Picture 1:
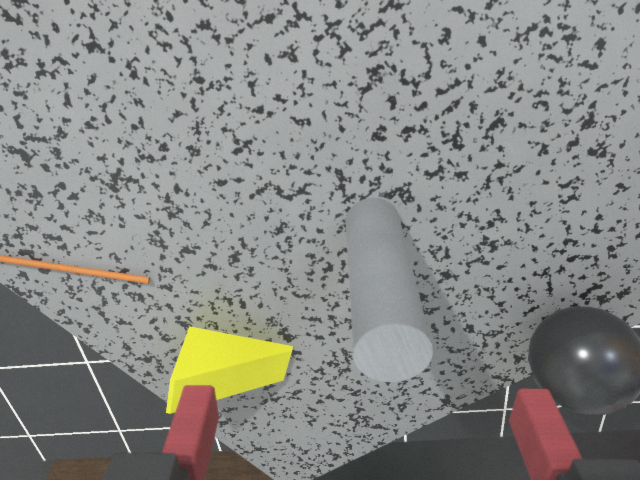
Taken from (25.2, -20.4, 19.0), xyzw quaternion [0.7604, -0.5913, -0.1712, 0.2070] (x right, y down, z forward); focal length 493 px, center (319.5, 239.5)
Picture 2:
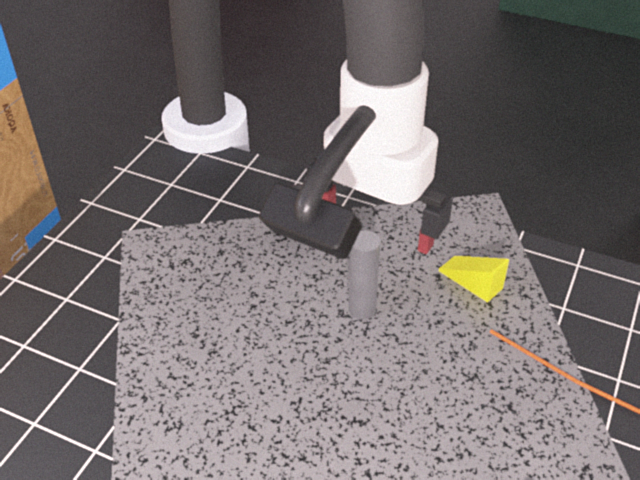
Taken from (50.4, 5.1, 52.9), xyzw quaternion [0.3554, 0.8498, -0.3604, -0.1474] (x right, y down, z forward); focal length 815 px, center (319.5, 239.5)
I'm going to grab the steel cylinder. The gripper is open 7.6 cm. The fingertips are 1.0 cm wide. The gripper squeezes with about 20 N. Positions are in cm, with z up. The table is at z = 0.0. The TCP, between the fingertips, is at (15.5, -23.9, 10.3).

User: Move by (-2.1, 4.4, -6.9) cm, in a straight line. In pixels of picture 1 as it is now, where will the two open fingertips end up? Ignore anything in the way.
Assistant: (131, 275) and (326, 277)

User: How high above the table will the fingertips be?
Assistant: 3.5 cm

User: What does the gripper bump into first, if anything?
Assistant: The steel cylinder

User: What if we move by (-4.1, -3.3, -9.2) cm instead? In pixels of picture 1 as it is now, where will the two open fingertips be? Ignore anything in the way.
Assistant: (313, 315) and (476, 317)
